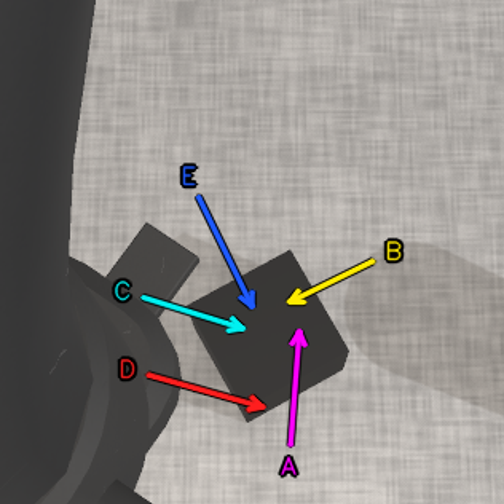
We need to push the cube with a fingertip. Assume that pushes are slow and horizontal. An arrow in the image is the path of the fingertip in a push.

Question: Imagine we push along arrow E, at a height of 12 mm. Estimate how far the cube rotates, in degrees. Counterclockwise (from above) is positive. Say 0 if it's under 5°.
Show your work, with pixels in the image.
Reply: The push goes from (198, 197) to (252, 306).
In the image, it goes mostly down.
The center of mass is at (268, 339).
The push's line passes through the center of mass.
Pushing down, through the center of mass, slides it with almost no turn.
Answer: 0
